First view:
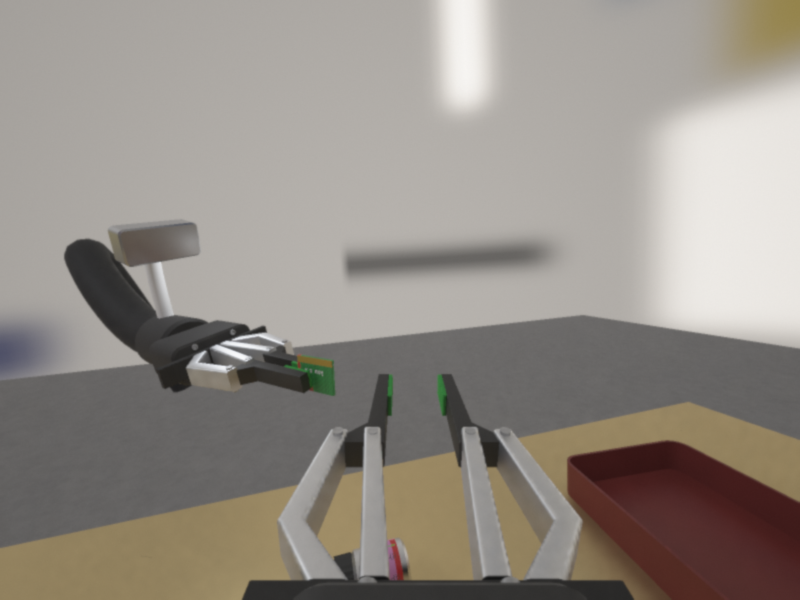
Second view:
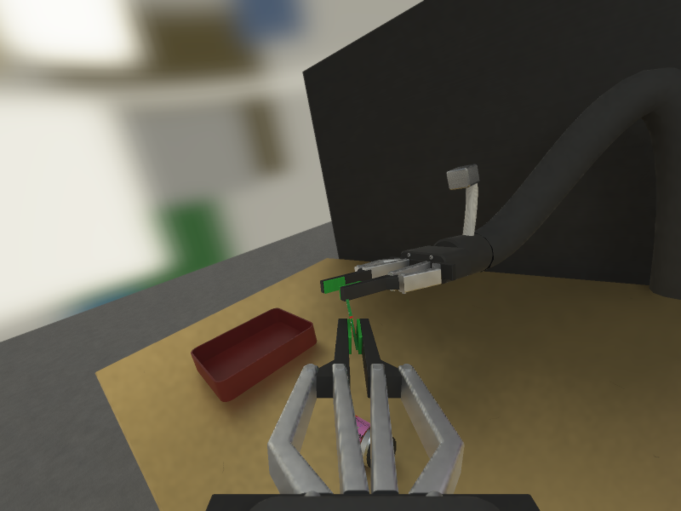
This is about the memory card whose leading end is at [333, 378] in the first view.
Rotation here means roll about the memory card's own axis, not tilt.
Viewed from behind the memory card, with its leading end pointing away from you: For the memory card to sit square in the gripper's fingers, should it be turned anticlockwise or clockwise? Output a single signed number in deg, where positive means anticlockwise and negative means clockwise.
-10.7
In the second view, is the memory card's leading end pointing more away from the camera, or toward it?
Away
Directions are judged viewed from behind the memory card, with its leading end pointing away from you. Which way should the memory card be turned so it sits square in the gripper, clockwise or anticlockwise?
Clockwise
